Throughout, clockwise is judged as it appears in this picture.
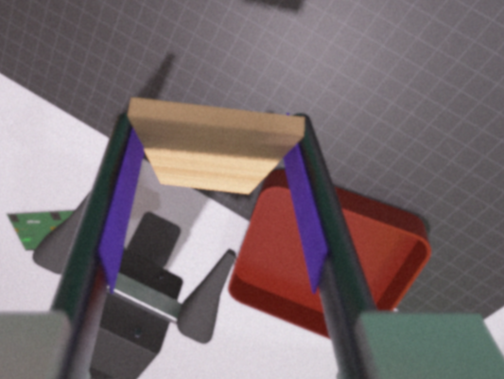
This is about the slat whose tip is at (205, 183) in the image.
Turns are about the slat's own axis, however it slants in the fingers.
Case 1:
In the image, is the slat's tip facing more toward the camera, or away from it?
away

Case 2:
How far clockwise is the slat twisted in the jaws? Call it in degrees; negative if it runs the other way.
6
